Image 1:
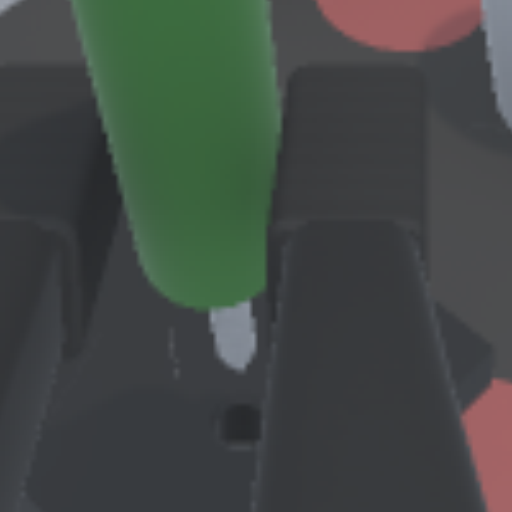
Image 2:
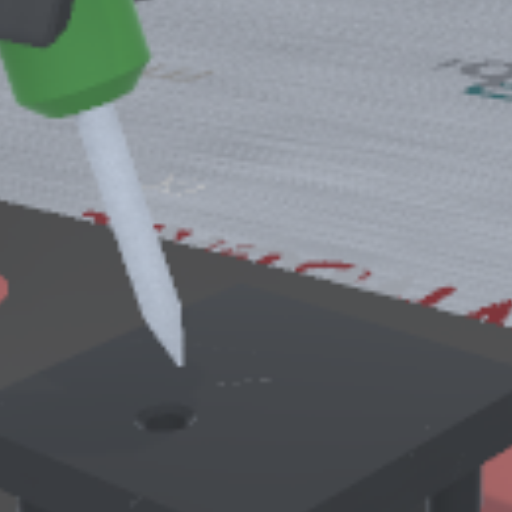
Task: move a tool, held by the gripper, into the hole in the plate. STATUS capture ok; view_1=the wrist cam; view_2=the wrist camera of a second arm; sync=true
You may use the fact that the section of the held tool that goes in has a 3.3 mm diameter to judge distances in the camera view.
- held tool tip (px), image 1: (240, 368)
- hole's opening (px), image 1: (242, 421)
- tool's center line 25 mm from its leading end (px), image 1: (216, 237)
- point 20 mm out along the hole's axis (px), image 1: (244, 264)
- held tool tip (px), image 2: (180, 365)
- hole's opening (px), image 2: (165, 417)
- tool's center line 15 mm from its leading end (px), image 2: (125, 203)
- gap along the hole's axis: 4.8 mm
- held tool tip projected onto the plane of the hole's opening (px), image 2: (184, 415)
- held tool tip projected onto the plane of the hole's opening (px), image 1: (240, 403)
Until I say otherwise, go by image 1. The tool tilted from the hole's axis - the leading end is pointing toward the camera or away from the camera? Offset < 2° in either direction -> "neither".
away
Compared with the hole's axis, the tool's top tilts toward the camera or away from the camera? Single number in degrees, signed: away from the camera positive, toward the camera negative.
-15
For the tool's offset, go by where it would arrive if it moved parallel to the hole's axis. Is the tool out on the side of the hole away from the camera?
Yes
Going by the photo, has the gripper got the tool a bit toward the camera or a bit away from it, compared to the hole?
A bit away from the camera, 1.7 mm.
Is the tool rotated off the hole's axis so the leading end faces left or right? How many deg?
right, 5°
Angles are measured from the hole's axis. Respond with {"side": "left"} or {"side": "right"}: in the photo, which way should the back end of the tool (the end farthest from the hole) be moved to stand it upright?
{"side": "right"}
